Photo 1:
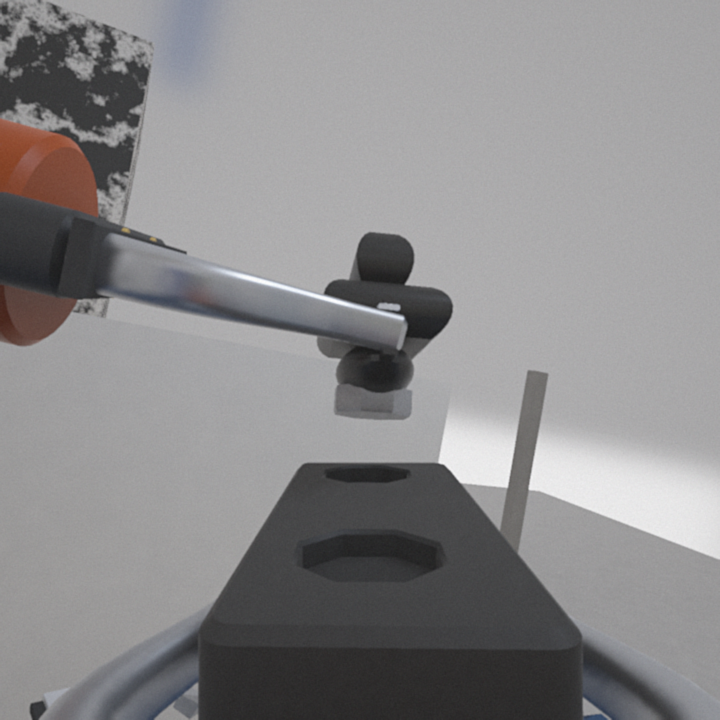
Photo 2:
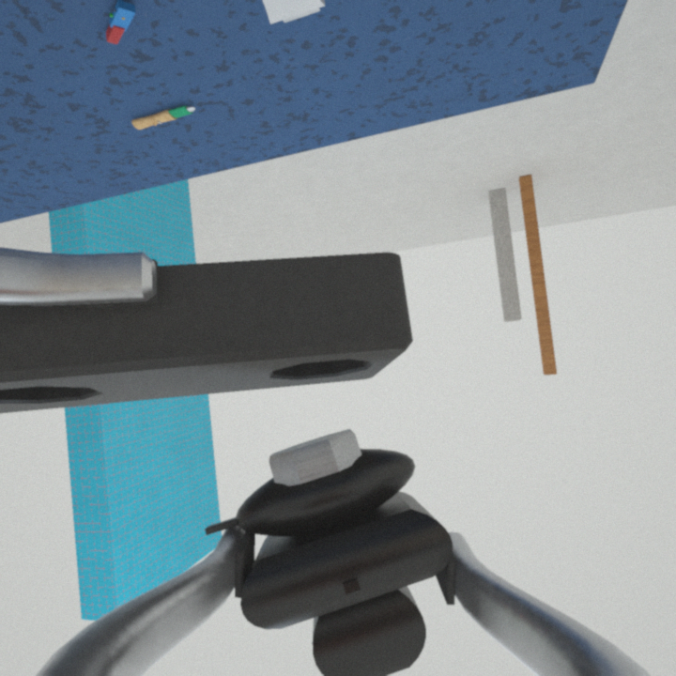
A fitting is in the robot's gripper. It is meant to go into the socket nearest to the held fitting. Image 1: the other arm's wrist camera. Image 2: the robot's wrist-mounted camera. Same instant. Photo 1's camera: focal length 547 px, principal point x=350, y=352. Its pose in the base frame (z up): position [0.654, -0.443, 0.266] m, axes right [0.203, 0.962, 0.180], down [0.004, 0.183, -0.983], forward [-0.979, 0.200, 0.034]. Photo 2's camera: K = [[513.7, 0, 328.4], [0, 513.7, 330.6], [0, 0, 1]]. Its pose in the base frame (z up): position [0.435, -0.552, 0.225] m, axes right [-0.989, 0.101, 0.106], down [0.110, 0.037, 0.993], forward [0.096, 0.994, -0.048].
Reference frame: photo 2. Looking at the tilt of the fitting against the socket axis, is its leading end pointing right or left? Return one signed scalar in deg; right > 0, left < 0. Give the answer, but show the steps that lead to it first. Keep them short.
Leading end at x=311, y=441
50 mm back along its center line: x=360, y=604
If it were straight, that would be at x=328, y=616
The difference has a component of 33.2 px right
At about 3.39 px/mm, that's 33.2 / 3.39 = 9.8 mm
Its tail end leans asin(9.8 / 50) = 11° that way, so its leading end points left
Answer: -11
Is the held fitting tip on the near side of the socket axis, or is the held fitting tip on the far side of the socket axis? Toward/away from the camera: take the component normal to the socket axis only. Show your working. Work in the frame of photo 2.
Photo 2: leading end at x=311, y=441, socket at x=321, y=370
Photo 1: leading end at x=371, y=415, socket at x=367, y=473
Let g be the gap along the axis, d the offset away from photo 2's camera, and s the offset to the right in photo 2
s ≈ -5.4 mm
In photo 2 it looks 21.9 mm out along the axis: 0.99 g + 0.16 d = 21.9
In photo 1 it looks 1.7 mm across the axis (right is positive): 0.99 d - 0.1 s = 1.7
Solving: g = 21.9 mm, d = 1.2 mm
Answer: far side
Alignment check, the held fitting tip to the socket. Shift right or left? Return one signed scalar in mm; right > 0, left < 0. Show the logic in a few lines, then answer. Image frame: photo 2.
Leading end at x=311, y=441, socket at x=321, y=370
Gap along the axis ≈ 22.0 mm
Pushed straight in, it lands at x=304, y=372
Its miss has a component of 16.8 px left
Scale that way ≈ 3.1 px/mm
Offset = 16.8 / 3.1 = 5.4 mm
Answer: 5.4
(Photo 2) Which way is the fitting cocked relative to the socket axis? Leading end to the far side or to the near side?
near side
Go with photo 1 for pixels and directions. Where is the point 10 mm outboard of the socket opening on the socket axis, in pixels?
x=366, y=446
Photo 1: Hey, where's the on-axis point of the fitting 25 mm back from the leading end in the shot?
x=375, y=349
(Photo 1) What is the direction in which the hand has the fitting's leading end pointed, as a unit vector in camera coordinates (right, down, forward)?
[-0.06, 0.97, -0.22]
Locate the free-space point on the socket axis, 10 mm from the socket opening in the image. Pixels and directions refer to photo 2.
x=324, y=401
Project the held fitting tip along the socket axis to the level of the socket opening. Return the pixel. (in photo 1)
x=371, y=476
